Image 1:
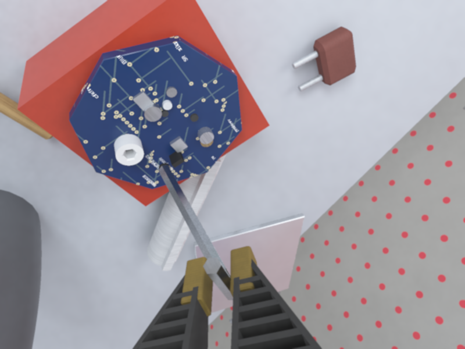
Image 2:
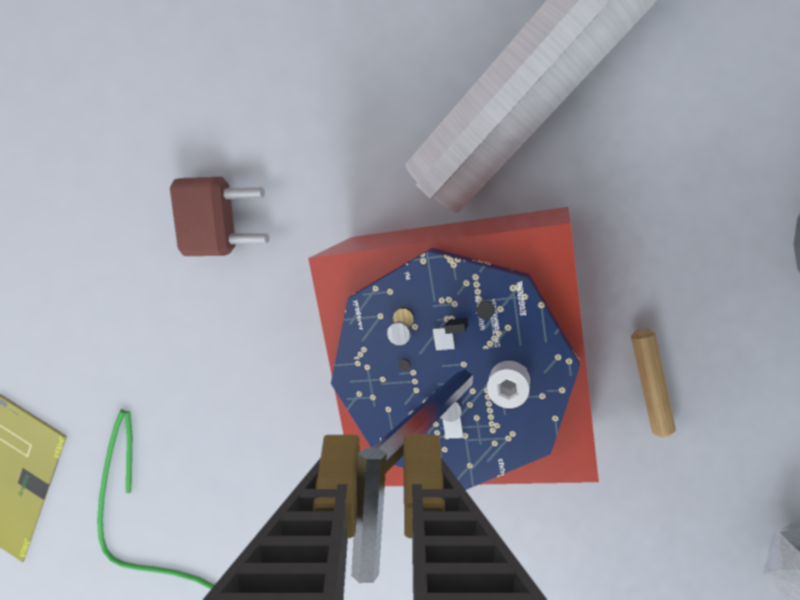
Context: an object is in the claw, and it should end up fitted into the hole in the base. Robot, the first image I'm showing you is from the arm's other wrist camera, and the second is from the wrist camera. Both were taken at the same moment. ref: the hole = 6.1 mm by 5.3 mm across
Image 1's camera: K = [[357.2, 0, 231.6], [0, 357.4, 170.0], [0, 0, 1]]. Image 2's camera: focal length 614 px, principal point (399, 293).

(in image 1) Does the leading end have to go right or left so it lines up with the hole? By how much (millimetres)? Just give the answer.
Left, 13.4 mm

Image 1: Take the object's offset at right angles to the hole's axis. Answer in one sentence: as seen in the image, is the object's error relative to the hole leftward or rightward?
Its error is rightward.

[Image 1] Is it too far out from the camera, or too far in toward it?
Too far out from the camera, 3.1 mm.

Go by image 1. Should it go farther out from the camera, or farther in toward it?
Farther in toward the camera, 3.1 mm.

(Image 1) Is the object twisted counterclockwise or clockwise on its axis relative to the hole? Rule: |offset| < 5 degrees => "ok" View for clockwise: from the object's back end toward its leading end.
Clockwise

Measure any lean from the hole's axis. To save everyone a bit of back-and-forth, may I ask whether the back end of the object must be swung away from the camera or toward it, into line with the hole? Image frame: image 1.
Toward

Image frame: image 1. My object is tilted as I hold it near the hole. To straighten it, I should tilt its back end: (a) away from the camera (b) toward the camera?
b

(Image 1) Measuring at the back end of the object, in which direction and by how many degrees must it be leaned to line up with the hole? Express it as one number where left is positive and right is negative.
+9°

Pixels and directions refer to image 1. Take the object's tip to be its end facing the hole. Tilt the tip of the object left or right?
Right
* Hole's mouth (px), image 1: (129, 154)
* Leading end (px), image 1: (163, 169)
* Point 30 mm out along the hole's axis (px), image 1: (138, 200)
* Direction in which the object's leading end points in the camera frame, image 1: [-0.47, -0.64, 0.61]
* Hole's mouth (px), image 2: (507, 388)
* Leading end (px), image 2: (464, 378)
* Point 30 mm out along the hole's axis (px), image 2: (499, 433)
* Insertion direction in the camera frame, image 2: [0.24, -0.24, 0.94]
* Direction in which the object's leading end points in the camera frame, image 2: [0.37, -0.13, 0.92]
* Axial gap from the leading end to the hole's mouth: 11.5 mm
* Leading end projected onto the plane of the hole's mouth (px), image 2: (470, 364)
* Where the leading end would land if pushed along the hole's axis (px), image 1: (159, 153)
